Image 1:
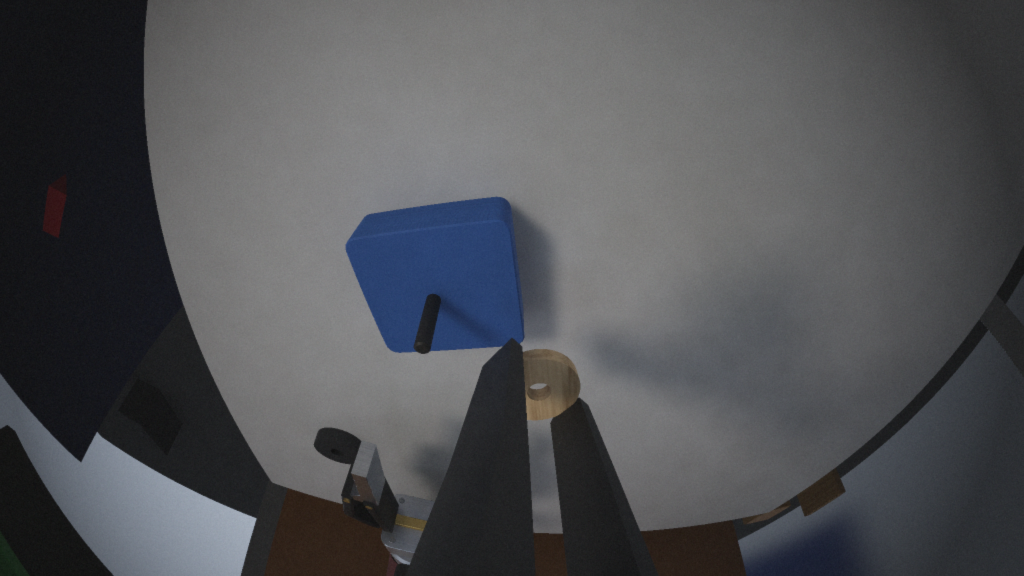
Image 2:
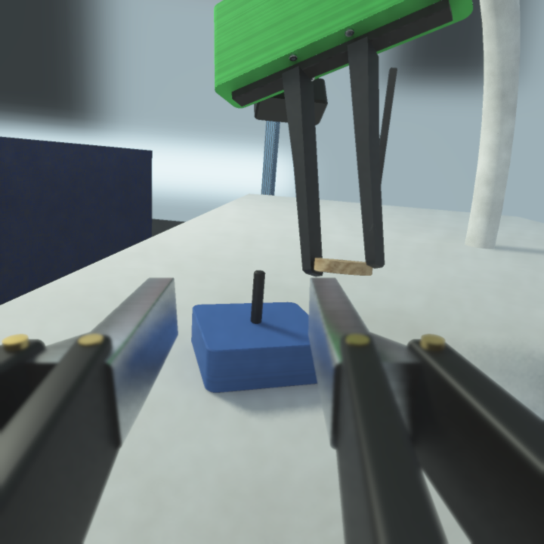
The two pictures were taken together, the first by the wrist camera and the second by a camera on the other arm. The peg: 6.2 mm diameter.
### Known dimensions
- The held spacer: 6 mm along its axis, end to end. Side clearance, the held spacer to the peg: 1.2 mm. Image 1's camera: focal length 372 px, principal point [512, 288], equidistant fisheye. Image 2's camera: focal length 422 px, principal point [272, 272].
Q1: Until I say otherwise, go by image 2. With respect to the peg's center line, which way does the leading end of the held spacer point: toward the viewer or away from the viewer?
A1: toward
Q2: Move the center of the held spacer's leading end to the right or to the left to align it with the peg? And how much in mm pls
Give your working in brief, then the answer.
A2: Leading end at [342, 272], peg at [259, 271]
Gap along the axis ≈ 3.7 mm
Pushed straight on, it lands at [341, 279]
Its miss has a component of 82.6 px to the right
Scale that way ≈ 1.91 px/mm
Offset = 82.6 / 1.91 = 43.2 mm
Answer: 43.2 mm left
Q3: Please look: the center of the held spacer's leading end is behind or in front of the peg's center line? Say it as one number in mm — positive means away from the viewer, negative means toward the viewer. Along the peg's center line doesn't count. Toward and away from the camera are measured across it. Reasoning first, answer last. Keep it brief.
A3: Image 2: leading end at [342, 272], peg at [259, 271]
Image 1: leading end at [537, 380], peg at [421, 349]
Let g be the gap along the axis, d the offset away from image 2's camera, and s the offset to the right in image 2
s ≈ 43.2 mm
In image 2 it looks 2.4 mm out along the axis: 0.97 g + 0.25 d - 0.03 s = 2.4
In image 1 it looks 1.9 mm out along the axis: 0.75 g - 0.66 d - 0.03 s = 1.9
Solving: g = 3.9 mm, d = -0.4 mm
Answer: -0.4
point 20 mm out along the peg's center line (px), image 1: [411, 394]
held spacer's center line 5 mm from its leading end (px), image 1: [538, 389]
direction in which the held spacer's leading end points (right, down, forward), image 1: [-0.04, -0.46, 0.89]
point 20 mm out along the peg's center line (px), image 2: [262, 233]
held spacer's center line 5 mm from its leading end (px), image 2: [343, 262]
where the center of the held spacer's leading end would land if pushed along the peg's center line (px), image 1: [536, 372]
